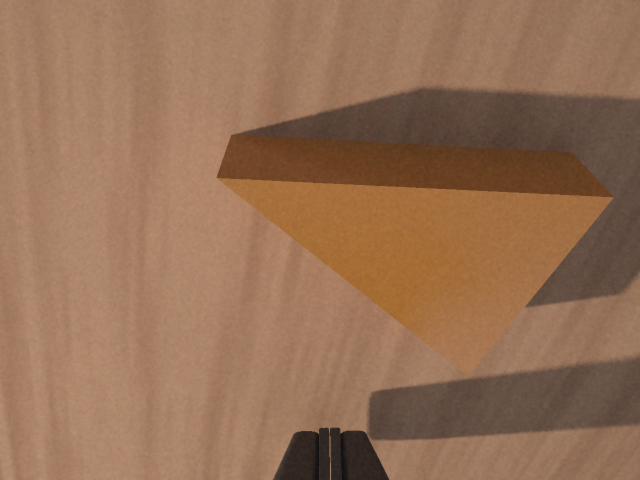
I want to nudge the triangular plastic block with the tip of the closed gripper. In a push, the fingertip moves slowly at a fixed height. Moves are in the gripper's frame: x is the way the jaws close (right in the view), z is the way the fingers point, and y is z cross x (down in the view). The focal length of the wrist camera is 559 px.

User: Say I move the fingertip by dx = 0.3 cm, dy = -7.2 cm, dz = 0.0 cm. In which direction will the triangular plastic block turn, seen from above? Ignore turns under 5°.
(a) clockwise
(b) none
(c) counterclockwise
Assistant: a
